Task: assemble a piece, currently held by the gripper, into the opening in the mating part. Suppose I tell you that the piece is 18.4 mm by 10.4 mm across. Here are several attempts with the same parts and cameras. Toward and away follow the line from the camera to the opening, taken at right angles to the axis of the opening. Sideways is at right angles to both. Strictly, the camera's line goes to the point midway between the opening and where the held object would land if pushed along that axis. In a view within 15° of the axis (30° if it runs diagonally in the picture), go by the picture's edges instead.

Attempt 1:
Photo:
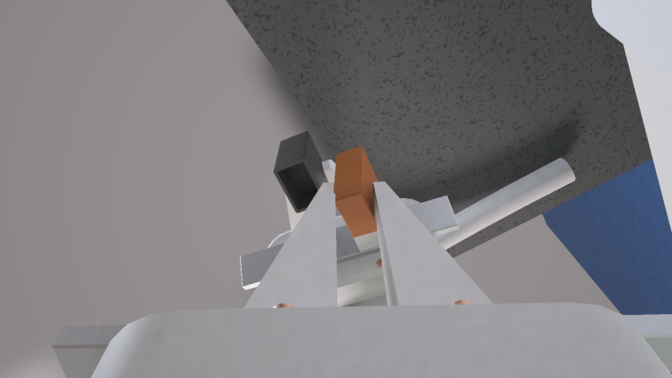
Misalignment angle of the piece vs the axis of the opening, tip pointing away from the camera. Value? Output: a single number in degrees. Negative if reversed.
-7
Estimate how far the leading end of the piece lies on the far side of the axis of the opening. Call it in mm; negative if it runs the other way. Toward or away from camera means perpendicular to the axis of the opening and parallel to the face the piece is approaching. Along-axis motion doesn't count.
-9.4
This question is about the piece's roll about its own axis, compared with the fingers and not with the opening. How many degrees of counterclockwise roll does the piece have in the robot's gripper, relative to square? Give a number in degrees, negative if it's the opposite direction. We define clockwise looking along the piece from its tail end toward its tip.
22
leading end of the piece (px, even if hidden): (358, 168)
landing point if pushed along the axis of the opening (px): (357, 166)
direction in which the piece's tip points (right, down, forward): [0.04, -0.60, 0.80]

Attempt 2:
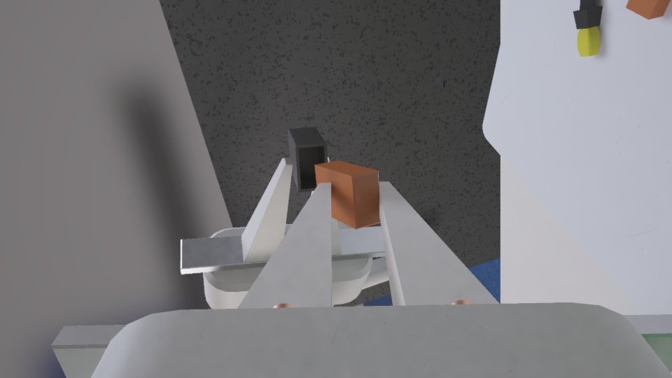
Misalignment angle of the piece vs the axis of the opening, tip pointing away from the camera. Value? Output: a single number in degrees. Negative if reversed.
2
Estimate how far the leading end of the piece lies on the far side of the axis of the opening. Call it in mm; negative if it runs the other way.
-1.2
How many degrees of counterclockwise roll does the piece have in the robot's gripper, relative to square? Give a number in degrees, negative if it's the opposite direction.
4
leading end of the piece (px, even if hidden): (328, 185)
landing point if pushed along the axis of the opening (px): (316, 163)
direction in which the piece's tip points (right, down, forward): [-0.48, -0.18, 0.86]

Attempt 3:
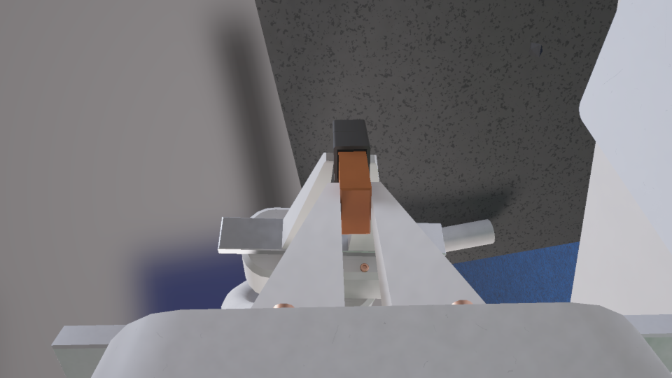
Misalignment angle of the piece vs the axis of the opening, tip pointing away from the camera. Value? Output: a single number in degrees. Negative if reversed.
0
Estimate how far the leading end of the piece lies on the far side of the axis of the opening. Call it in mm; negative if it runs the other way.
-0.1
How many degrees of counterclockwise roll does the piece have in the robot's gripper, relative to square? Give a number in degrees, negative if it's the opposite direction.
0
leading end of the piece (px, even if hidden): (352, 172)
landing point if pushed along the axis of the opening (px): (352, 171)
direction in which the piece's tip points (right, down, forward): [-0.01, -0.50, 0.87]

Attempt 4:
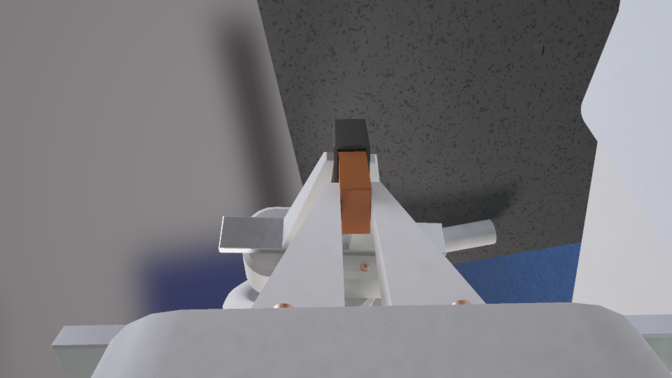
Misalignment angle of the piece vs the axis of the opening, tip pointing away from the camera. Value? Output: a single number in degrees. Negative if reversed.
0
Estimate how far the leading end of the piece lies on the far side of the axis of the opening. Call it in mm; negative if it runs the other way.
0.0
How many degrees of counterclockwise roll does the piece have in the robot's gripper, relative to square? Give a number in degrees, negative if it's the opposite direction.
0
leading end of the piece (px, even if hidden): (352, 172)
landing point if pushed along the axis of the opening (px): (351, 171)
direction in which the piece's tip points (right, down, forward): [-0.01, -0.50, 0.87]

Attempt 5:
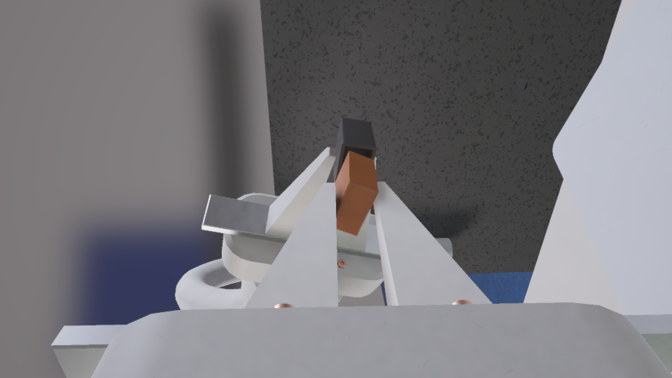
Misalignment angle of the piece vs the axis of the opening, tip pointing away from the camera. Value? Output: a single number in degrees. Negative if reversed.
4
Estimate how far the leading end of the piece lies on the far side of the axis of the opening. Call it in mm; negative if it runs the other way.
-2.0
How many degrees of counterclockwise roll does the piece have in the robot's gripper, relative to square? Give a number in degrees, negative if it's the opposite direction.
-23
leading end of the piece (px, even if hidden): (352, 175)
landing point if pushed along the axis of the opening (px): (351, 165)
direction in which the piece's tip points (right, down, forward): [0.02, -0.44, 0.90]

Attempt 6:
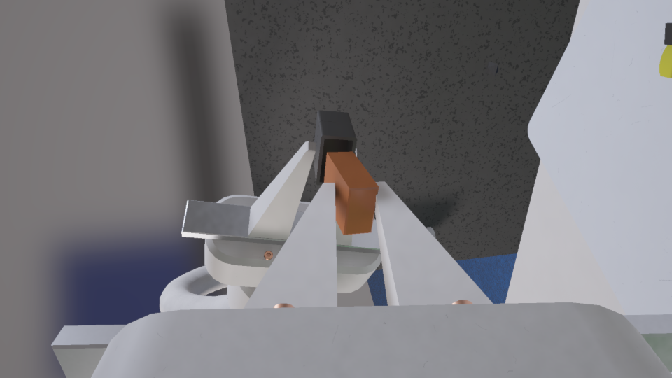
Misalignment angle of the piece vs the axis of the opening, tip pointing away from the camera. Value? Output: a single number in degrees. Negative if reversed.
-2
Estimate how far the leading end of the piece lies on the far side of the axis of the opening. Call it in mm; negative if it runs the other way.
1.9
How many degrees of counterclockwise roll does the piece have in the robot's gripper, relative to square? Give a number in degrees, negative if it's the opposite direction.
-7
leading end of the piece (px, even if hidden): (337, 172)
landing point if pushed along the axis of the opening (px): (335, 166)
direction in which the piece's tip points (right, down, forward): [-0.28, -0.49, 0.83]

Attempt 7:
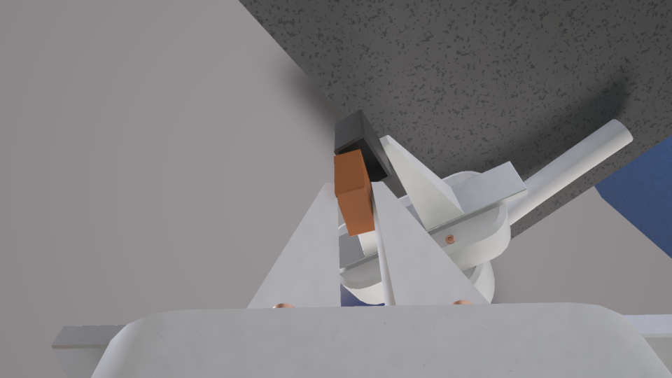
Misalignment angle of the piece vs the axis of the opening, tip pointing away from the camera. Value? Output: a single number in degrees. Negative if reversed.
-1
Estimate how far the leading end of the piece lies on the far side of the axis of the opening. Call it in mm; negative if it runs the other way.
2.5
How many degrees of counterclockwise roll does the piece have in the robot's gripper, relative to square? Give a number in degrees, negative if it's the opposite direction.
16
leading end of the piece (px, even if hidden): (353, 172)
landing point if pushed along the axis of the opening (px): (353, 171)
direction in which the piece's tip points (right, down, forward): [-0.01, -0.50, 0.87]

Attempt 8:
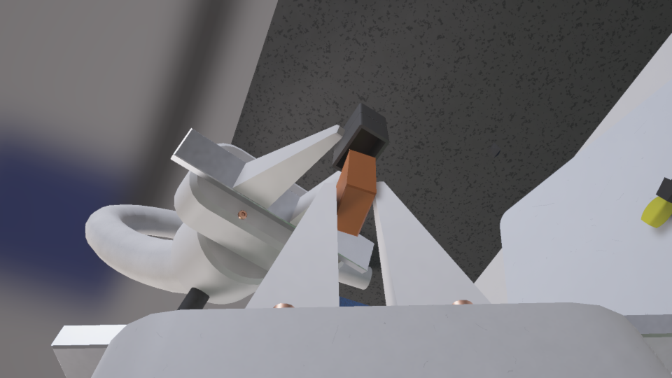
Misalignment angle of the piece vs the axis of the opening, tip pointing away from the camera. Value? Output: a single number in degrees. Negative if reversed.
0
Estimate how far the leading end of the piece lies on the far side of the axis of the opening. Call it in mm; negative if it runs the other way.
4.1
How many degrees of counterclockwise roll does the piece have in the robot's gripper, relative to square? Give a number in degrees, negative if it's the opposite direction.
-19
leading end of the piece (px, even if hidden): (354, 173)
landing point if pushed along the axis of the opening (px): (354, 163)
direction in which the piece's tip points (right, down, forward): [0.06, -0.48, 0.88]
